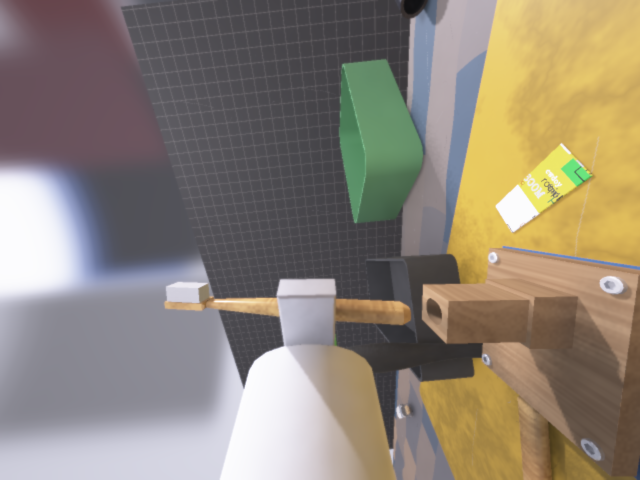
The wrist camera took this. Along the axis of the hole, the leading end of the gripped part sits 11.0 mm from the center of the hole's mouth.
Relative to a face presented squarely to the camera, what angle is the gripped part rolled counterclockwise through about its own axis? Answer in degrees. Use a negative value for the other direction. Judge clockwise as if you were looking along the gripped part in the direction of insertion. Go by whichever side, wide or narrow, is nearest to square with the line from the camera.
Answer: -25
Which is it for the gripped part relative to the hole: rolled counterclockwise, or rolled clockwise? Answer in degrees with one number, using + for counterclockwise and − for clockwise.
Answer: -1
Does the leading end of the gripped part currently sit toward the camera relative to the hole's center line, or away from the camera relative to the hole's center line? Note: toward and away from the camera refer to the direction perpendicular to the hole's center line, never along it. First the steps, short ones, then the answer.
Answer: Leading end at (408, 313), hole at (433, 311)
Gap along the axis ≈ 11.0 mm
Pushed straight in, it lands at (430, 312)
Its miss has a component of 3.9 px away from the camera
Scale that way ≈ 0.95 px/mm
Offset = 3.9 / 0.95 = 4.1 mm
Answer: away
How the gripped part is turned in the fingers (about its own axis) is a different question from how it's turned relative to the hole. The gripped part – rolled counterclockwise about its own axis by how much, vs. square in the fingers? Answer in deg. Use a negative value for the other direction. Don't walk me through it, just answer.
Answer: 22
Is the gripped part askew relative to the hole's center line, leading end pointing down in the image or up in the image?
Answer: down
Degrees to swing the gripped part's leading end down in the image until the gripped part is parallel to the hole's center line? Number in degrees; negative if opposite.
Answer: -4
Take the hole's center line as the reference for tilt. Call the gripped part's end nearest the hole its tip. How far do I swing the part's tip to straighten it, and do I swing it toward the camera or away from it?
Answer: 7°, away from the camera
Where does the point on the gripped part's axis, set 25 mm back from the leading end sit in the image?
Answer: (360, 310)
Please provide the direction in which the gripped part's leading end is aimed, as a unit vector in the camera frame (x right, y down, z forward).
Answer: [0.99, 0.00, -0.15]
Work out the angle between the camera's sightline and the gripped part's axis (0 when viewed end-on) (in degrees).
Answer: 76°
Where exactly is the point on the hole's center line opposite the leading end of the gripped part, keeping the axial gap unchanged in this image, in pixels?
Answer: (411, 311)
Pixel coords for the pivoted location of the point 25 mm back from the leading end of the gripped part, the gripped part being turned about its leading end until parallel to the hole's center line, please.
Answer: (361, 314)
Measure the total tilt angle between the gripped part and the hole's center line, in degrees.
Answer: 8°
